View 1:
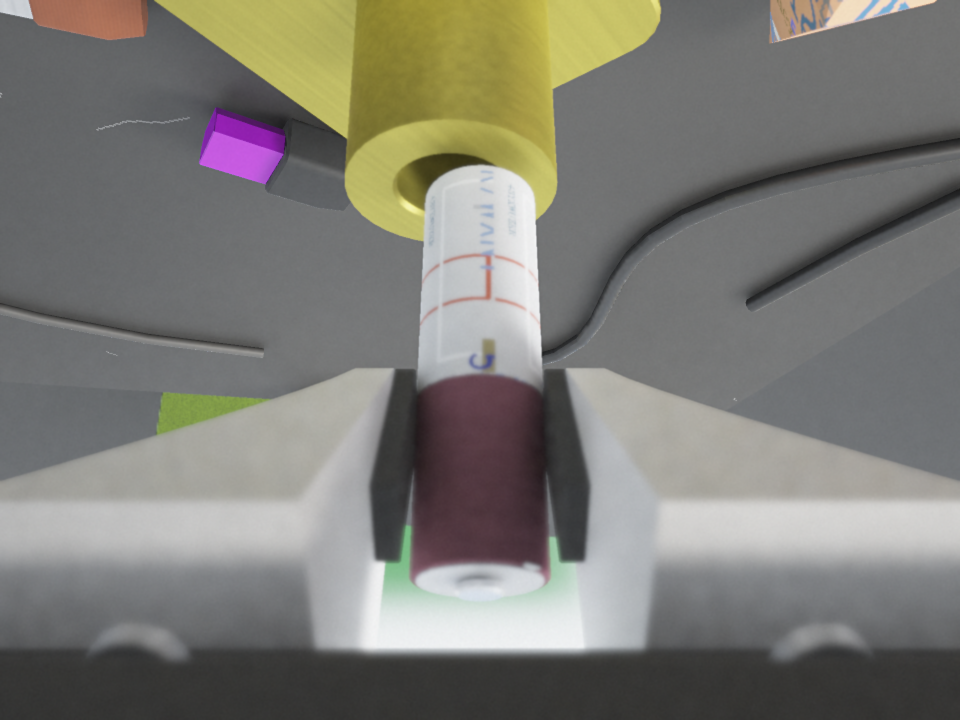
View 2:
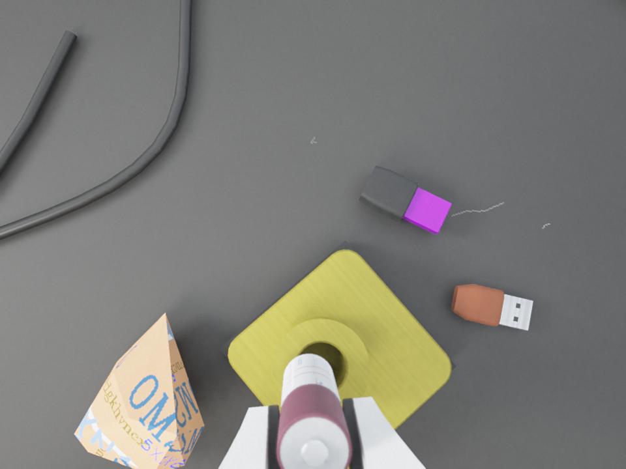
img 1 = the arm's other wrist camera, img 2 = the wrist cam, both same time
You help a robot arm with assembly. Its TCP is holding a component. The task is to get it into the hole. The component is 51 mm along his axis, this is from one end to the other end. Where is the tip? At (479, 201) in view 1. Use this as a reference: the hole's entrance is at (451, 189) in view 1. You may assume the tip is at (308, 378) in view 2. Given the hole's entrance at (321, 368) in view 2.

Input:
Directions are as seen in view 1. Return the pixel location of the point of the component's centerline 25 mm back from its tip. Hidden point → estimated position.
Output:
(479, 366)

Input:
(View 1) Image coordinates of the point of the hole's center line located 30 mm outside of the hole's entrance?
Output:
(450, 396)

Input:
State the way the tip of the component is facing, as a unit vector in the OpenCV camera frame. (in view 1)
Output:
[0.00, -0.87, 0.50]

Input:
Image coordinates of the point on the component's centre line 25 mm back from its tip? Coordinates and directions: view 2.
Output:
(311, 407)

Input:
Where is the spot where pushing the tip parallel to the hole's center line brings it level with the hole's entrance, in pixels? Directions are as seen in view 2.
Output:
(308, 376)

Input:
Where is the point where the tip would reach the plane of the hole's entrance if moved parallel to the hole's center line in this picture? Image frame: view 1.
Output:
(479, 179)

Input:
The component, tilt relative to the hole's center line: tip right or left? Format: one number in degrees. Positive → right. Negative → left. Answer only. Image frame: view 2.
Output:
-1

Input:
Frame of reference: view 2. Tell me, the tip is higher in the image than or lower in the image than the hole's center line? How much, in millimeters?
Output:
2.5 mm lower

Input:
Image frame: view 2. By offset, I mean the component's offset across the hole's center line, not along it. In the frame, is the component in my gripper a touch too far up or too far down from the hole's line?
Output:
down

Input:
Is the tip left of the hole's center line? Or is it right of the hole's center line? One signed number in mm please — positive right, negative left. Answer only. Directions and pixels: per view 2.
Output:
-3.7

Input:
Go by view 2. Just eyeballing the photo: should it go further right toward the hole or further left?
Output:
It should go further right.

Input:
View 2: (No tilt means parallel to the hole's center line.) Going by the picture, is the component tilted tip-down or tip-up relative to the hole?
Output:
tip-up
